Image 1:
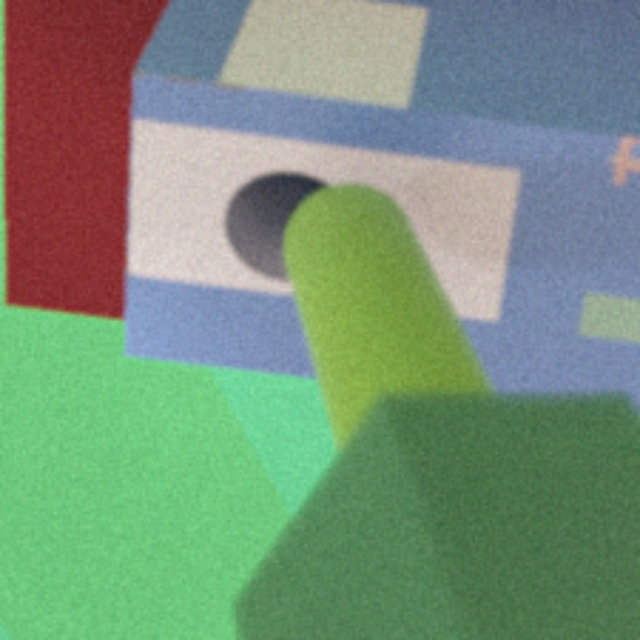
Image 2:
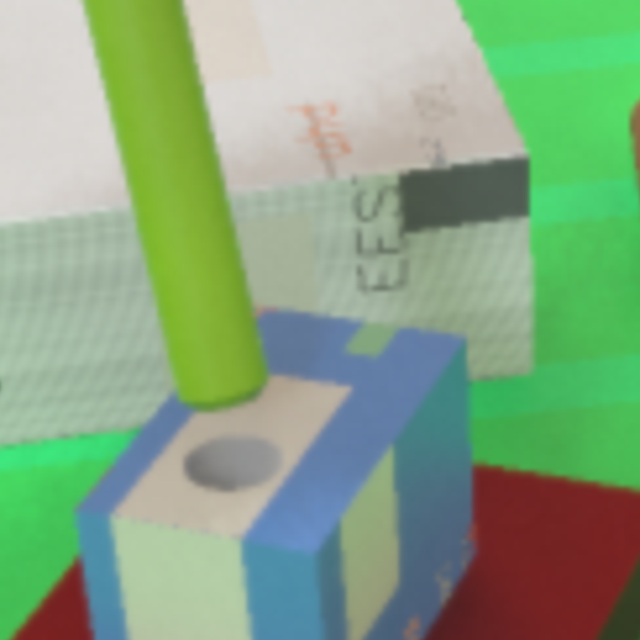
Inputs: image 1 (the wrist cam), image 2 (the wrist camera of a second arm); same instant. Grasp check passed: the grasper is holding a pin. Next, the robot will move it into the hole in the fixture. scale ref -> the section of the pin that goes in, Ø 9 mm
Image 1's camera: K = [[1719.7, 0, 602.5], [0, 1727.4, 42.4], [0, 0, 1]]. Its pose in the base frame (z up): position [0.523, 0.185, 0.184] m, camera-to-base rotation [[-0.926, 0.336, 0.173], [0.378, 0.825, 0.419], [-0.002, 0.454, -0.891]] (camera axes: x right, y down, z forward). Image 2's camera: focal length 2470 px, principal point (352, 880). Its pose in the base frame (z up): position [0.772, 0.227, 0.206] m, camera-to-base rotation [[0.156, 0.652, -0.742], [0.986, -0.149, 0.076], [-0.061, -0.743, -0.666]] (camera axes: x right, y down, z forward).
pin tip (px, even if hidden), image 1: (346, 238)
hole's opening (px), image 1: (290, 228)
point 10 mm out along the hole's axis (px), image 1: (266, 310)
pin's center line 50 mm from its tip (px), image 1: (496, 626)
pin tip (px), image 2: (227, 402)
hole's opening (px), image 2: (233, 462)
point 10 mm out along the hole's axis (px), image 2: (223, 369)
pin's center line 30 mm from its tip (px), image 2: (151, 79)
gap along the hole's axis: 3.6 mm
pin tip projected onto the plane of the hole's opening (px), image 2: (230, 435)
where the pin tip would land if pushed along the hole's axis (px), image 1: (353, 210)
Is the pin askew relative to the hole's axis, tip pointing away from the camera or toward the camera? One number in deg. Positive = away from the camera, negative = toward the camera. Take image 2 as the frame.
-19
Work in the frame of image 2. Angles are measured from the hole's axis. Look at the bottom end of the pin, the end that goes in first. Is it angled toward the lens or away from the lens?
toward
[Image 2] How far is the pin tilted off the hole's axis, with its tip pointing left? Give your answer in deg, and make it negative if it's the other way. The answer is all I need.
-7
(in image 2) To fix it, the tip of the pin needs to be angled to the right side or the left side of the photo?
It needs to be angled to the left side.
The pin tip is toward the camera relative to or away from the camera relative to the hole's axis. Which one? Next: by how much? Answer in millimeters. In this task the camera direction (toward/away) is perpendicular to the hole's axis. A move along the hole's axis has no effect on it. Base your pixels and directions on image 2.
away, 4.9 mm
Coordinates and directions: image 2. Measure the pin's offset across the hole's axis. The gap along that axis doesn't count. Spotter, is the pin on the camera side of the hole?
No
